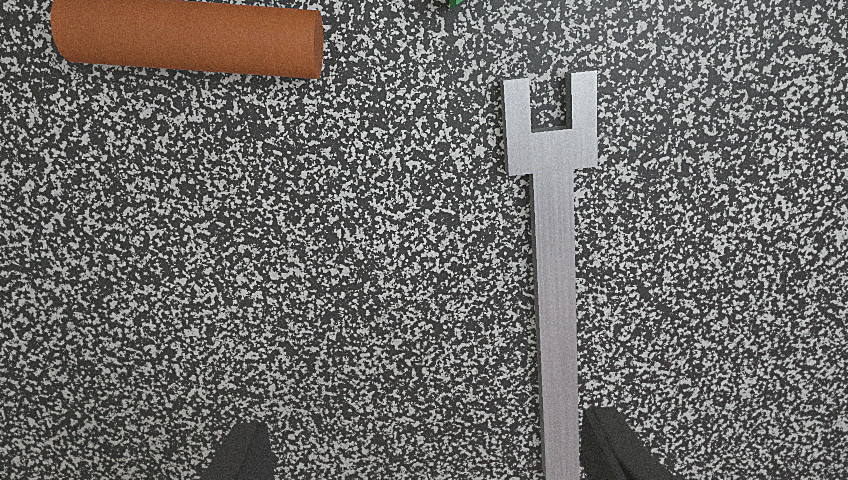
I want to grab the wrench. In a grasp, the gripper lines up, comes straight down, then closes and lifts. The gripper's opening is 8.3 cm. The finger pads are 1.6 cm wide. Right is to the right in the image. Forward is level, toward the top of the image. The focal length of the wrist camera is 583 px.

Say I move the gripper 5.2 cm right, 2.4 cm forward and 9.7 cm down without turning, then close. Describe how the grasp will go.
It's held firmly, and lifts cleanly.
